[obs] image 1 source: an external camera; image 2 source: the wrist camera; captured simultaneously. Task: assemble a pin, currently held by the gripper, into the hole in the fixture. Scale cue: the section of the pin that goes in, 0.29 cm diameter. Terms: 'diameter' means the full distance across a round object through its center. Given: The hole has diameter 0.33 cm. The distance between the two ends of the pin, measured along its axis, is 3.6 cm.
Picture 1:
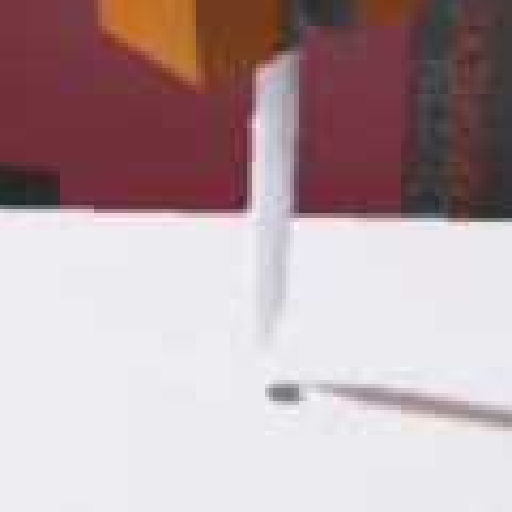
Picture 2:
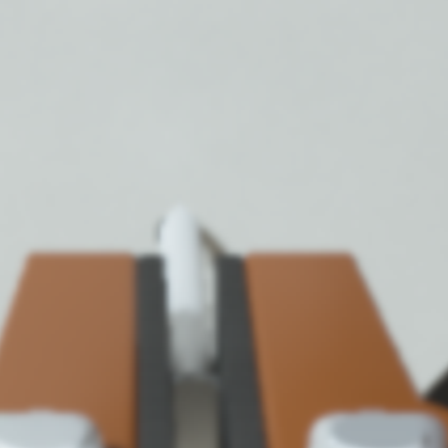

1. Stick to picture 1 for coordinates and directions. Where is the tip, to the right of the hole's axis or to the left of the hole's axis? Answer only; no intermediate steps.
Left
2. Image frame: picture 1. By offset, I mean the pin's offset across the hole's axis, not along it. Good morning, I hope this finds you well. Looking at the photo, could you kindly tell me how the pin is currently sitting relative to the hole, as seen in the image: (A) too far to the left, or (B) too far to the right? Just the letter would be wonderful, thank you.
A
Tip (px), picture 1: (263, 347)
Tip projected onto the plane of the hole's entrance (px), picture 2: (179, 196)
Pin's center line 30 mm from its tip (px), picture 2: (191, 386)
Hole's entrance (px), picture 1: (287, 392)
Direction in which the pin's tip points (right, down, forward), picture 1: [-0.02, 0.79, 0.61]
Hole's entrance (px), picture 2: (177, 233)
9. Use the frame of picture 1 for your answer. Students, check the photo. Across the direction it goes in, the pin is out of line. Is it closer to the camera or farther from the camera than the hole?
Farther
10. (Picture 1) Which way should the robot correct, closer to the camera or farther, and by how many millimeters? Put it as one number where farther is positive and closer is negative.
-2 mm
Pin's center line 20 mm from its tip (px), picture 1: (276, 109)
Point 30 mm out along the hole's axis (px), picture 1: (296, 23)
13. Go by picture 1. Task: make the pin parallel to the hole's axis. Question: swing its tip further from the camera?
No
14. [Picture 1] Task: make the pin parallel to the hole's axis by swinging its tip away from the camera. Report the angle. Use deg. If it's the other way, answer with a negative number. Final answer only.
-2
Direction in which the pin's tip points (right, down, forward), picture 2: [0.00, -0.26, 0.97]
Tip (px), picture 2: (180, 207)
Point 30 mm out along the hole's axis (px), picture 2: (186, 396)
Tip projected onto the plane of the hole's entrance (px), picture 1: (263, 376)
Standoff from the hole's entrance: 3 mm
